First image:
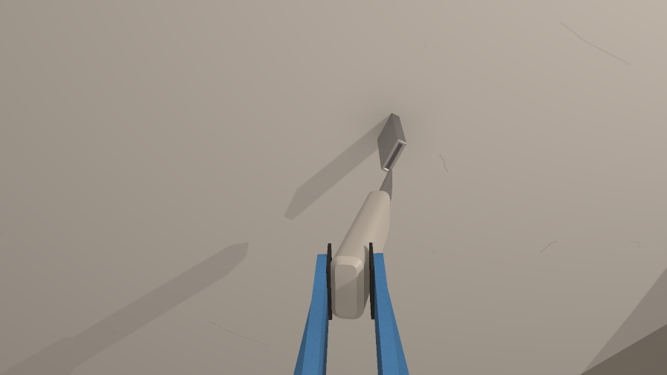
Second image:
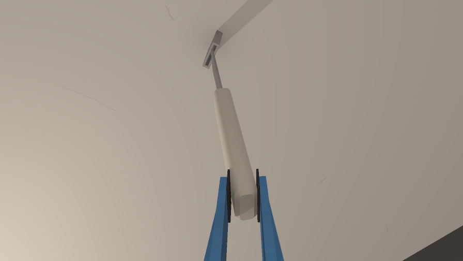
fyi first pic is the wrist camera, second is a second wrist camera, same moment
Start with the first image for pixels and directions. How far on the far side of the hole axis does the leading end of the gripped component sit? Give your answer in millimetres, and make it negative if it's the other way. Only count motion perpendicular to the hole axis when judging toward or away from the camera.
5.6

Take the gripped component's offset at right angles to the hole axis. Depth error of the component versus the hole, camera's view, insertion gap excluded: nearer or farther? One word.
farther

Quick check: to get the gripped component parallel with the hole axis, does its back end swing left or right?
Right

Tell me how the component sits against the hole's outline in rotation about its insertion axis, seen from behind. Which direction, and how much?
Counterclockwise, 27 degrees

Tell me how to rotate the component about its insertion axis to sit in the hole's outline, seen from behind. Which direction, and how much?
Clockwise, 27 degrees

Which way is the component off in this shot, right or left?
It's off to the left.

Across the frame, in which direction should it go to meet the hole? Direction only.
right

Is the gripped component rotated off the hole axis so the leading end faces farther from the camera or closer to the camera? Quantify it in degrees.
14° farther

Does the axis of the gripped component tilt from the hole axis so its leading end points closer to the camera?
No
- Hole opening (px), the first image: (393,156)
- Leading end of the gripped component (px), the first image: (391,180)
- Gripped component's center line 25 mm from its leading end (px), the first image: (387,190)
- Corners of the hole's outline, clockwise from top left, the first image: (399,143), (402,144), (388,169), (385,168)
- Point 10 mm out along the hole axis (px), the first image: (395,163)
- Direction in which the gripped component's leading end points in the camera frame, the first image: [0.19, -0.24, 0.95]
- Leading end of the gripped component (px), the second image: (211,54)
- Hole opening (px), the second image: (210,55)
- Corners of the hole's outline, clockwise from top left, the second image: (213,45), (216,46), (207,66), (205,65)
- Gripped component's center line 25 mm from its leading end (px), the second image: (215,70)
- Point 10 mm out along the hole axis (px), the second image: (209,58)
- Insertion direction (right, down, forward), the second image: [0.02, -0.44, 0.90]
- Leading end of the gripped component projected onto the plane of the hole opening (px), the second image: (213,48)
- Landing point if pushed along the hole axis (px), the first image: (389,165)
